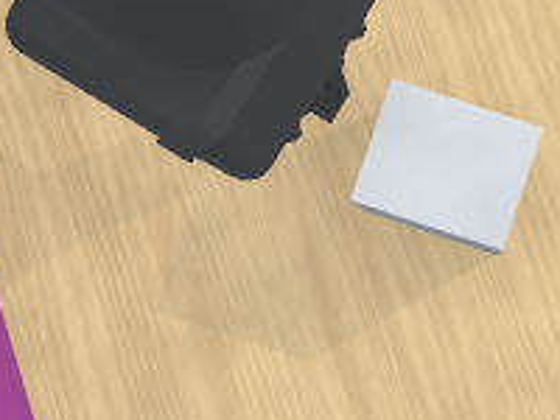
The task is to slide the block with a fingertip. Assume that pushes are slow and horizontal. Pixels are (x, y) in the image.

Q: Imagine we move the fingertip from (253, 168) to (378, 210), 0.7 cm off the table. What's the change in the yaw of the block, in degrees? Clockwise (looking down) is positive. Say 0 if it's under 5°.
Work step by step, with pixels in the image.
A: In the image, it goes mostly right.
The center of mass is at (447, 171). Projected to the push's height, it's at (447, 176).
The push's line passes below the center of mass.
Pushing right, below the center of mass, turns it counterclockwise.
Answer: -15
